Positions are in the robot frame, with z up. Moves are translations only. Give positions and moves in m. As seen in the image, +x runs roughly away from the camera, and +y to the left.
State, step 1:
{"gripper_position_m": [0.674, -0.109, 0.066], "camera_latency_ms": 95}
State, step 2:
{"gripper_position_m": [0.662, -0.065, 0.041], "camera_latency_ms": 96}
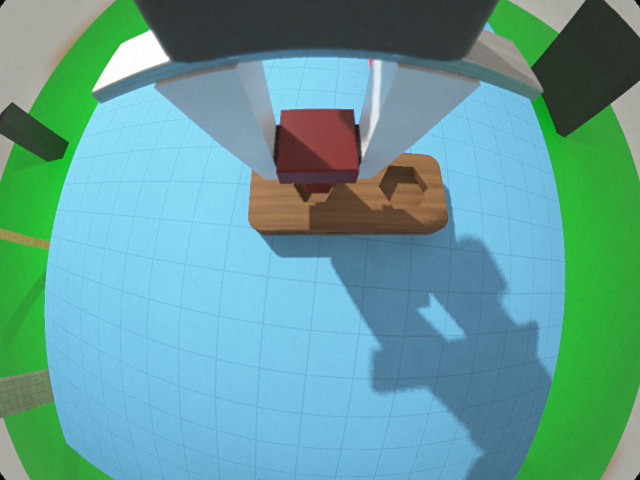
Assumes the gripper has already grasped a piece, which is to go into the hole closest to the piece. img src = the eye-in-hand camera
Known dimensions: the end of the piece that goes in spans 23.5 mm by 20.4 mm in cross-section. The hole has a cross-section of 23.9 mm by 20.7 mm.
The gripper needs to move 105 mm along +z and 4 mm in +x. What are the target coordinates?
[0.666, -0.065, 0.146]

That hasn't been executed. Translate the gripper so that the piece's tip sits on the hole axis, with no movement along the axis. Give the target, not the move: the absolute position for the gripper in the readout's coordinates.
[0.660, -0.063, 0.041]

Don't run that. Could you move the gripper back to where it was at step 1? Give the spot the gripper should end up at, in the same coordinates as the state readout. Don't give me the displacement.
[0.674, -0.109, 0.066]

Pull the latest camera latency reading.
96 ms
